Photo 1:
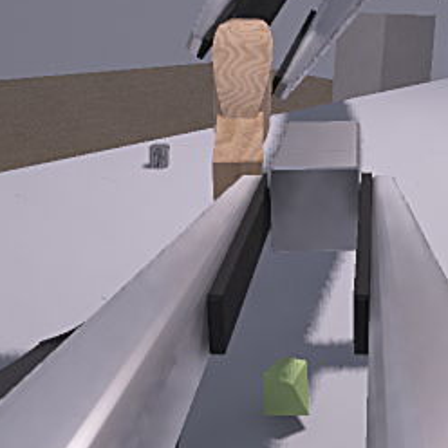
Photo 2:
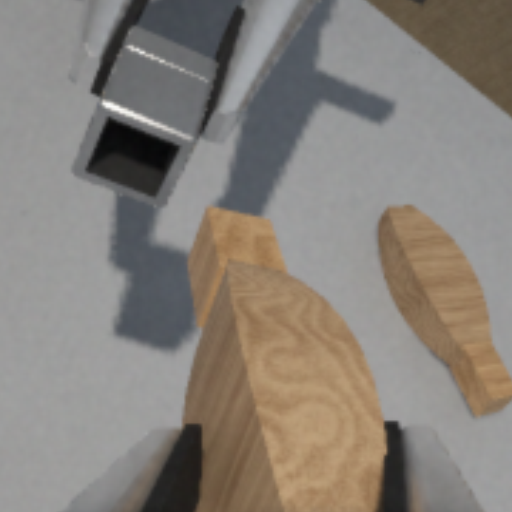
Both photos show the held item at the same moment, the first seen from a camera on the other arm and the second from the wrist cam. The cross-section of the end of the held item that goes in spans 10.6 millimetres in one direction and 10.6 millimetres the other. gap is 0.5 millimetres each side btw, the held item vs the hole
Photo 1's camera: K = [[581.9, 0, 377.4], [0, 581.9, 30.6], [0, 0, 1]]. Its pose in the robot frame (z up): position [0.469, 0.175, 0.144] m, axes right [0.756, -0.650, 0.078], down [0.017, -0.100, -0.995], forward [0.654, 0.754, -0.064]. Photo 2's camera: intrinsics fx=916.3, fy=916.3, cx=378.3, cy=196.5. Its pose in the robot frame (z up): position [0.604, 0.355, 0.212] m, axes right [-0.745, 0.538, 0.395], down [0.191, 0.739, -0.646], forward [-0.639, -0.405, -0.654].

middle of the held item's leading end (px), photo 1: (237, 180)
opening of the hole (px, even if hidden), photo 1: (323, 156)
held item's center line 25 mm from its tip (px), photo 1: (241, 116)
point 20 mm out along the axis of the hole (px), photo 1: (328, 124)
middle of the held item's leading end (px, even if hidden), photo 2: (228, 239)
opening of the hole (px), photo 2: (132, 158)
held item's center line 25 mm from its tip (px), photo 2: (250, 329)
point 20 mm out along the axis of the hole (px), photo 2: (102, 244)
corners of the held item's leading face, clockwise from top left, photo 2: (207, 205), (267, 219), (247, 270), (188, 259)
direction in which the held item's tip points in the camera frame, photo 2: [-0.26, -0.46, 0.85]
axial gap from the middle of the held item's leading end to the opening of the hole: 2.3 mm
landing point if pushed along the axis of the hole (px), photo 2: (230, 229)
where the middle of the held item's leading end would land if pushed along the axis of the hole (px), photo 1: (235, 185)

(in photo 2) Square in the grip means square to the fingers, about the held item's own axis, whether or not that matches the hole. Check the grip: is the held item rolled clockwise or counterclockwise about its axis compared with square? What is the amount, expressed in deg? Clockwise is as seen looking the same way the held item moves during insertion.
23 degrees clockwise

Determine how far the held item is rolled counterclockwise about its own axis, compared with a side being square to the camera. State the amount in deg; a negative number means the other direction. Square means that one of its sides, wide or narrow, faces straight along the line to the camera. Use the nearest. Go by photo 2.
-30

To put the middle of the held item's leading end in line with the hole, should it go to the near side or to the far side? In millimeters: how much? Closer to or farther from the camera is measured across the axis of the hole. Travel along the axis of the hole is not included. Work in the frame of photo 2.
9.3 mm to the near side

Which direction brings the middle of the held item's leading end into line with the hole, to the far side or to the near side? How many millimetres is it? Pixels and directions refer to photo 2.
9.3 mm to the near side

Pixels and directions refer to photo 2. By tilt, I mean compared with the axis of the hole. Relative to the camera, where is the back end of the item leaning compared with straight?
Toward the camera

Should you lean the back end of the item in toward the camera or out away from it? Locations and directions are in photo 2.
away

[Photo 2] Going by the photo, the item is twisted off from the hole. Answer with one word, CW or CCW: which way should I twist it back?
CW

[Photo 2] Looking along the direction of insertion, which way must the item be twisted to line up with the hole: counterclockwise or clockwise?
clockwise

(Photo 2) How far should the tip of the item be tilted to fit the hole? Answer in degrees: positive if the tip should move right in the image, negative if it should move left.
+11°

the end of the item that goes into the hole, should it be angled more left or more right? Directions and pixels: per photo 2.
right

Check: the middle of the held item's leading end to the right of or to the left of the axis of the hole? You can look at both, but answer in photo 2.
right

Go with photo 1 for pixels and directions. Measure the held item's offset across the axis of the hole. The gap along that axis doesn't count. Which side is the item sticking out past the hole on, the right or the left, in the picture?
left

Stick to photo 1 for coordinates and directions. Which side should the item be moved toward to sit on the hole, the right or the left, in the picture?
right

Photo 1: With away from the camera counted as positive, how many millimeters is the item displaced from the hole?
12.0 mm
